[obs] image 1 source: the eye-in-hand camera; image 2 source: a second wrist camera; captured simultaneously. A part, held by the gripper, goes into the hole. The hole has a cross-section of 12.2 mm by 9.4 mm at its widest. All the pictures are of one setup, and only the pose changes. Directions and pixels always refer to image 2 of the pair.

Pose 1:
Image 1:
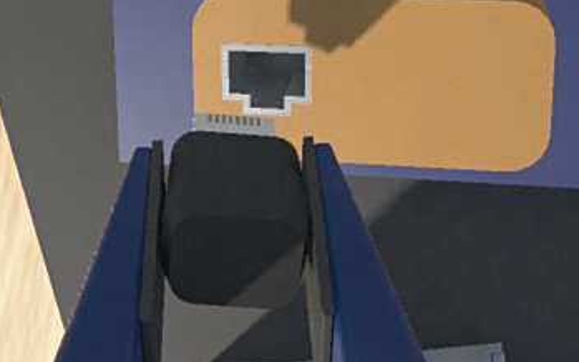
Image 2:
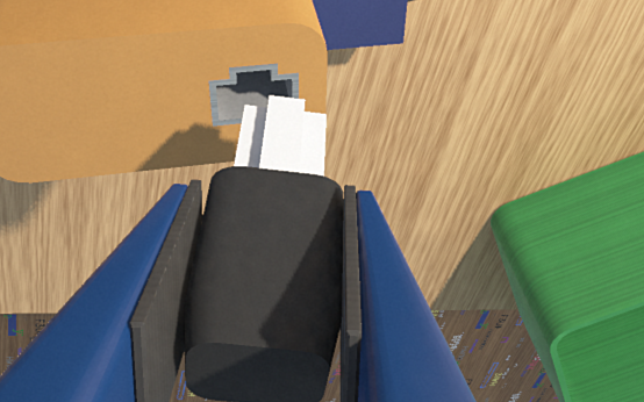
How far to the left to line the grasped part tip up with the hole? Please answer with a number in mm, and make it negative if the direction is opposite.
3.6
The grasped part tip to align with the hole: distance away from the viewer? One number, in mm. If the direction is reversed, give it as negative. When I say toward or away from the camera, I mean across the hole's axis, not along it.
4.9
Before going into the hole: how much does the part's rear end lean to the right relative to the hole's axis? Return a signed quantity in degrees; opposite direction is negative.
-12
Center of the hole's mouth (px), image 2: (255, 99)
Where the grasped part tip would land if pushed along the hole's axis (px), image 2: (272, 71)

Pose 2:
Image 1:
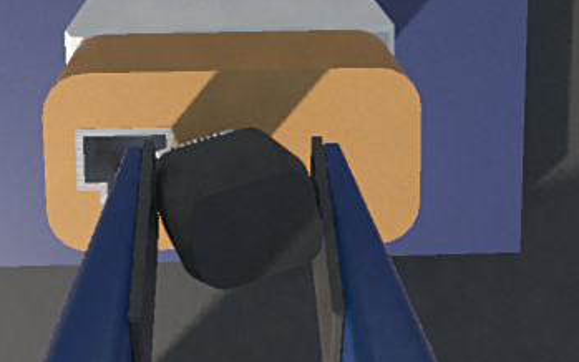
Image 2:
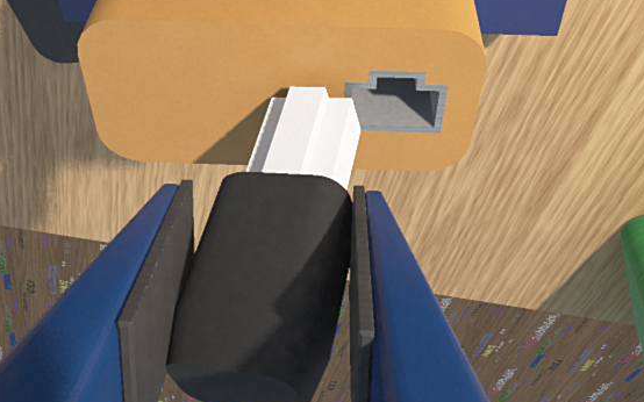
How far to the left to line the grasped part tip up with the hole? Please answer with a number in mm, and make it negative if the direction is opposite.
-10.9
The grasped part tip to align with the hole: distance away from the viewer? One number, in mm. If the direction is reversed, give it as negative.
0.6
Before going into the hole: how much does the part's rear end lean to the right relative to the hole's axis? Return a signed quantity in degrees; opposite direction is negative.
-11
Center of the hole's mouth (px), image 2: (394, 108)
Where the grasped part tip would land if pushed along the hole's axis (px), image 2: (317, 105)

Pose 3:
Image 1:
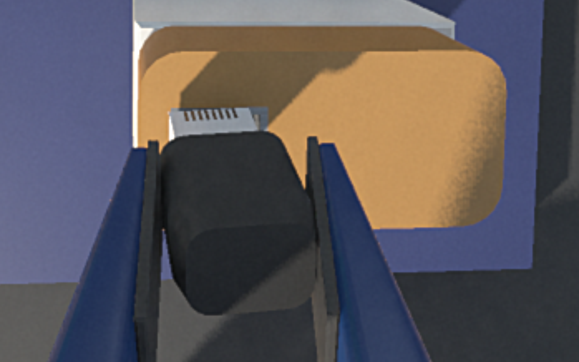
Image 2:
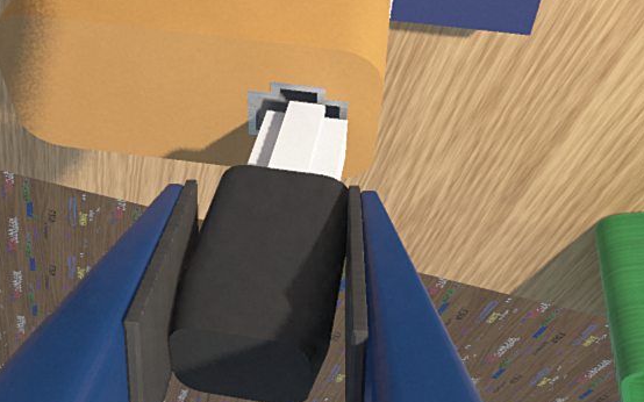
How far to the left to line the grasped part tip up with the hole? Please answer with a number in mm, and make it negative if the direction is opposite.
1.8
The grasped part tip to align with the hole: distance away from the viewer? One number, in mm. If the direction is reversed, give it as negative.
-1.4
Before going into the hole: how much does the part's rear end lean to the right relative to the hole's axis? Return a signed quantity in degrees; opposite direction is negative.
-4
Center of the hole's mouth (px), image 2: (297, 118)
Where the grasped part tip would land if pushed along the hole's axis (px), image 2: (307, 126)

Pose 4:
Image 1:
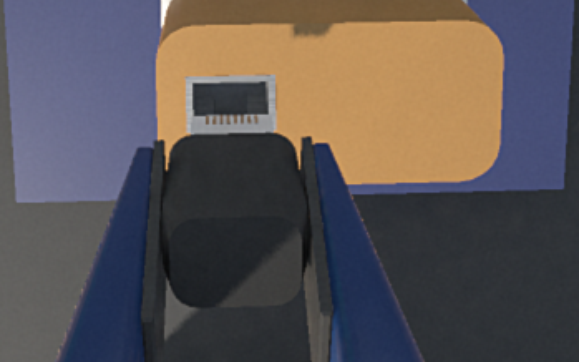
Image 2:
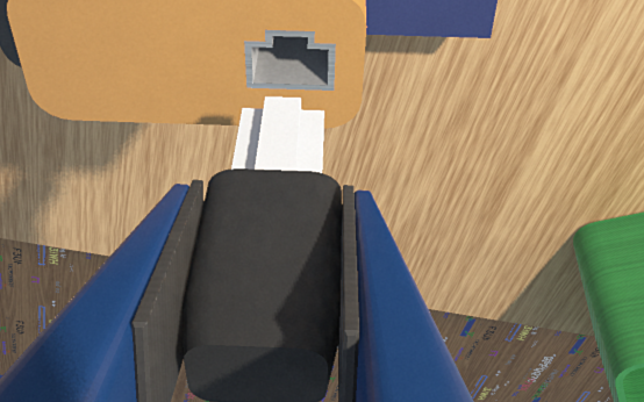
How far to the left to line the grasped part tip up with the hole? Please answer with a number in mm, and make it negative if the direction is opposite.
0.0
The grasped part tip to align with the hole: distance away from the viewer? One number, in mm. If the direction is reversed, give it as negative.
0.0
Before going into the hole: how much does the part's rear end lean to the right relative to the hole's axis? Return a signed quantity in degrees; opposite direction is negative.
0
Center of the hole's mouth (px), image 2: (290, 66)
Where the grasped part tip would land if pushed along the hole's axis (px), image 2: (290, 66)

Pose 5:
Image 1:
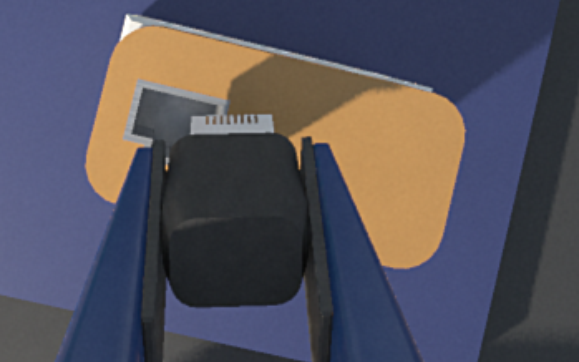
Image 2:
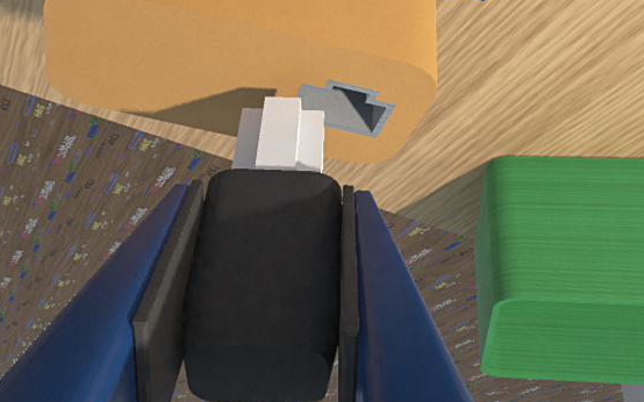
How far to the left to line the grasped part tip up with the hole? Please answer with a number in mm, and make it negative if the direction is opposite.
-8.1
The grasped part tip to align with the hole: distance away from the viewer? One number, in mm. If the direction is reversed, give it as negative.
1.6
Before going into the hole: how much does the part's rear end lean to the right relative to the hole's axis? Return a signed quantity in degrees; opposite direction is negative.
2
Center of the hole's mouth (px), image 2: (340, 111)
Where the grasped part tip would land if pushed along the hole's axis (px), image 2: (287, 99)
